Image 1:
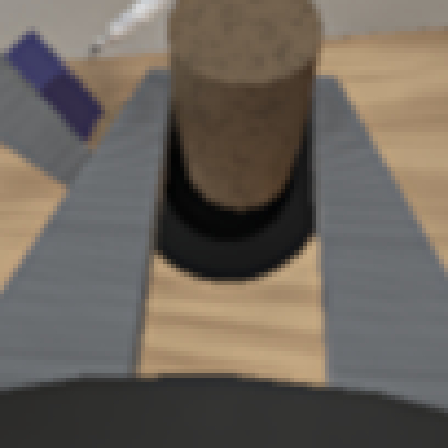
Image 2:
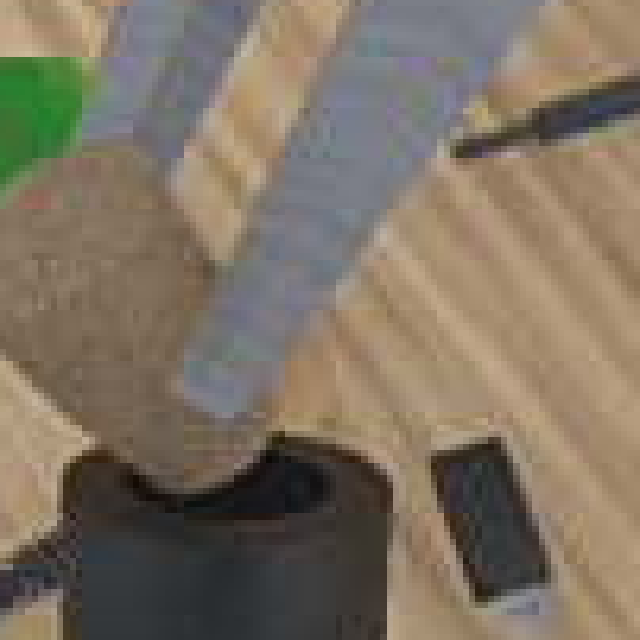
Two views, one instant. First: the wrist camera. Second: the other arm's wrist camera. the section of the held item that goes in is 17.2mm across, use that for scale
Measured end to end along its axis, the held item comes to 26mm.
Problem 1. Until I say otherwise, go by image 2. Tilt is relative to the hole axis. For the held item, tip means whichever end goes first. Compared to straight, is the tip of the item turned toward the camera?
No

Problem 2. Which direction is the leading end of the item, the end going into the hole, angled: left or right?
right

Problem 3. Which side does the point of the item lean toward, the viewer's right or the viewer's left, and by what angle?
The viewer's right, 28.6°

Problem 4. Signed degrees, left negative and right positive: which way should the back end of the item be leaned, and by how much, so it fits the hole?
+28.6°

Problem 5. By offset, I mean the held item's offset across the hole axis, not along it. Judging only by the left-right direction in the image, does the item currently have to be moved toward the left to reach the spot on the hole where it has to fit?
No

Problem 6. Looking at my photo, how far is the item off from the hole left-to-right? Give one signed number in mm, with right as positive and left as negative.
-1.7 mm

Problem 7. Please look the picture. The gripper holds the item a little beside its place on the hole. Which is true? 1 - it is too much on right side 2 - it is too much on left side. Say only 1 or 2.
2
